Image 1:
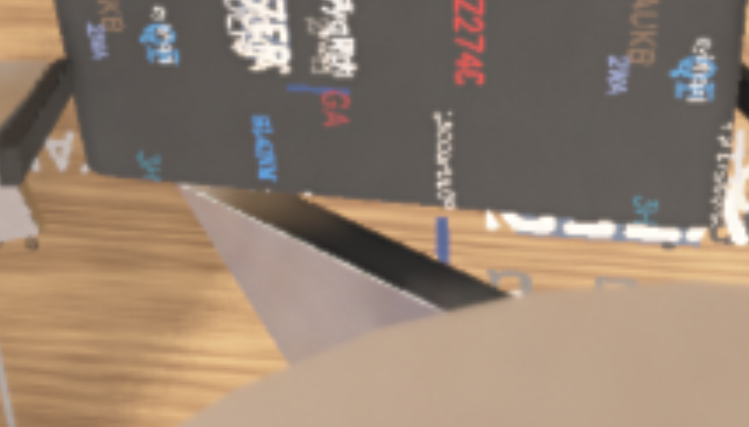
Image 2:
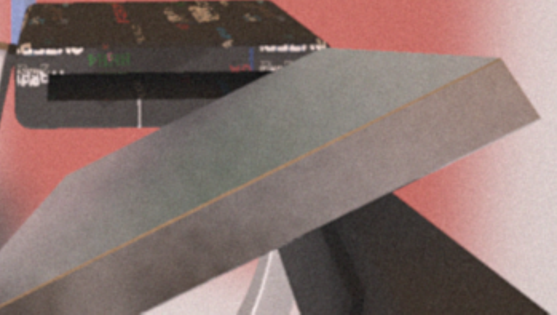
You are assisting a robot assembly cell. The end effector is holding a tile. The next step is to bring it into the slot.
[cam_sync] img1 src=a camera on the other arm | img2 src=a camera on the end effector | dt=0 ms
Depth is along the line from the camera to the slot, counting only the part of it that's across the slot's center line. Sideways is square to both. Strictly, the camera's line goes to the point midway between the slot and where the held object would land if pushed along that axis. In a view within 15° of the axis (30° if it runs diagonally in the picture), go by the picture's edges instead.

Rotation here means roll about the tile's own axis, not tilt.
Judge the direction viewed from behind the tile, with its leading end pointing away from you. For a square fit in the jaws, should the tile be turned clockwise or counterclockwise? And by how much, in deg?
clockwise, 25 degrees

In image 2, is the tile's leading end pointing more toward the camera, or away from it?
away

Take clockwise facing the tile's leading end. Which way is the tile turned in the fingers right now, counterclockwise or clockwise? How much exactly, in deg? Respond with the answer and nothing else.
clockwise, 25 degrees
